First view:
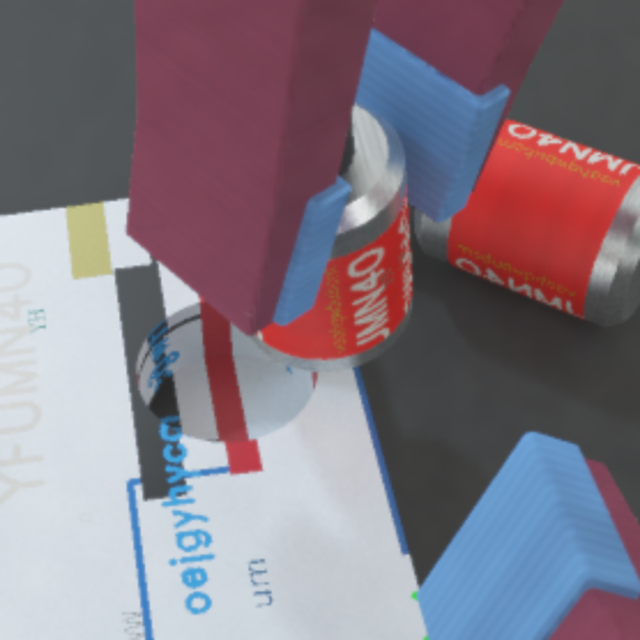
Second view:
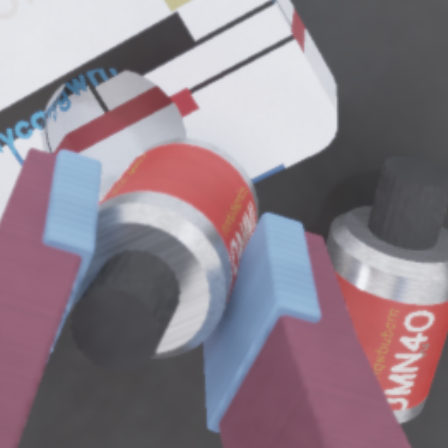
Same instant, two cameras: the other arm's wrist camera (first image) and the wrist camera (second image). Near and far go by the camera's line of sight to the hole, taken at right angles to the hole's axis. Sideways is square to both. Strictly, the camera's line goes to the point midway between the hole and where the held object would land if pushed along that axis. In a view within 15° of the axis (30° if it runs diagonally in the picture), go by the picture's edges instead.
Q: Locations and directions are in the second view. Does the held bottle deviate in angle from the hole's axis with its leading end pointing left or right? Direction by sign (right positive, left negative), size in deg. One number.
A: 6
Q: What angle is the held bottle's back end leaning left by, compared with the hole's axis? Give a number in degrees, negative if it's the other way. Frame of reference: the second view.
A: 6
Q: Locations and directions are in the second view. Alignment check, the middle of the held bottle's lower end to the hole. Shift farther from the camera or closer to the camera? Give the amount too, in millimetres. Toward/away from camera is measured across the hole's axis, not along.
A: closer, 4.3 mm
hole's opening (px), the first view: (226, 367)
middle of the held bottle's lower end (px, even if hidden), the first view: (326, 308)
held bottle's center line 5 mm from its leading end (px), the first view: (323, 287)
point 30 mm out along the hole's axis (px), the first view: (216, 222)
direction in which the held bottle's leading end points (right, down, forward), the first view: [0.20, 0.64, 0.74]
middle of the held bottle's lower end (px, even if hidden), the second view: (190, 201)
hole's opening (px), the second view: (113, 139)
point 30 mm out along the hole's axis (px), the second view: (72, 215)
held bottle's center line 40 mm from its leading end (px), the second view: (125, 311)
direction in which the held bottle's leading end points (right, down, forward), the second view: [0.24, -0.29, 0.93]
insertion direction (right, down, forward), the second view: [0.14, -0.35, 0.93]
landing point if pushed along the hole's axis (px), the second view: (192, 196)
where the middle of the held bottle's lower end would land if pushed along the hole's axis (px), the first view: (326, 317)
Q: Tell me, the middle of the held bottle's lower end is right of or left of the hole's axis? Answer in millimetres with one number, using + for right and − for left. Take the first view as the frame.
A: 14.4
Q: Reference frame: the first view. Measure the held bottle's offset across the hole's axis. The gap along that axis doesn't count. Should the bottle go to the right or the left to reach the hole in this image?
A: The left
